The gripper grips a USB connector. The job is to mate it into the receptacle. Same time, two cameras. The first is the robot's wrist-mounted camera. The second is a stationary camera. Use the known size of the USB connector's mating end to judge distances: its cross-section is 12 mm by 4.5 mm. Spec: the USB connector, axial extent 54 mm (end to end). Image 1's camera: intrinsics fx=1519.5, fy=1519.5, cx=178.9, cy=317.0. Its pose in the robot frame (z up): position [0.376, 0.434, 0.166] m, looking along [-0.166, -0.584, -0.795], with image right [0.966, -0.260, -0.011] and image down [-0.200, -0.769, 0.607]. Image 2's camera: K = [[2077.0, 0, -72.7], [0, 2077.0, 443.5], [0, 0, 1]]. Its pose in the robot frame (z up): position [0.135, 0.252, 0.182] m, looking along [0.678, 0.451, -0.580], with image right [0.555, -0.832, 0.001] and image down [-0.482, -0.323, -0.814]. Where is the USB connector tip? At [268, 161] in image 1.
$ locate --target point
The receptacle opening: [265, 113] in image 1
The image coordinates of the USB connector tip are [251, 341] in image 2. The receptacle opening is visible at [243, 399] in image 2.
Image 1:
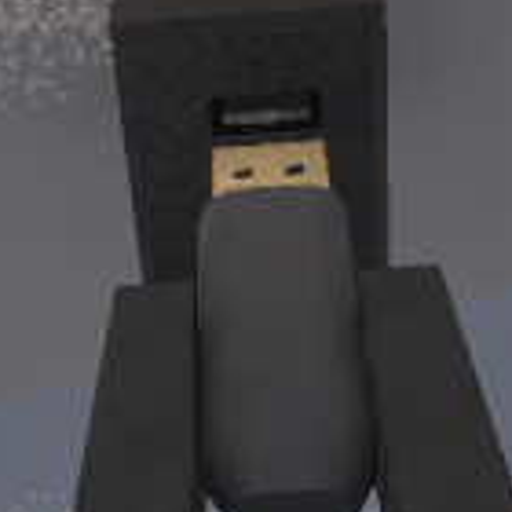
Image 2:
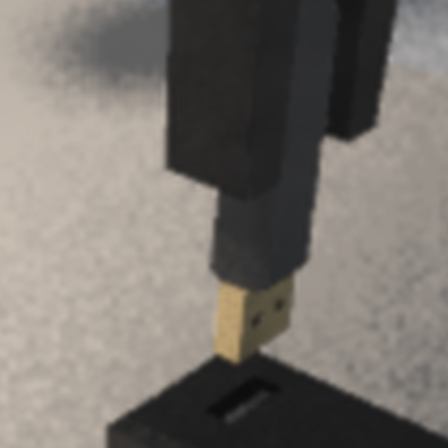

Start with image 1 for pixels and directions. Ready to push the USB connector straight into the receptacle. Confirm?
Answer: Yes. It's lined up and straight, so guide it straight in.
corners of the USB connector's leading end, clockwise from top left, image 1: [211, 147], [324, 139], [325, 175], [214, 183]
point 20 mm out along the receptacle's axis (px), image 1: [272, 211]
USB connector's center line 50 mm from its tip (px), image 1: [290, 485]
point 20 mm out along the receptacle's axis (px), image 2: [256, 277]
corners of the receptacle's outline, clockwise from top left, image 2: [201, 410], [255, 374], [283, 388], [230, 424]
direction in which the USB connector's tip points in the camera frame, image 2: [0.00, 0.81, 0.58]
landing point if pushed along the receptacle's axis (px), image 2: [244, 400]
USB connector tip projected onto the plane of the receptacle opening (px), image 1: [265, 115]
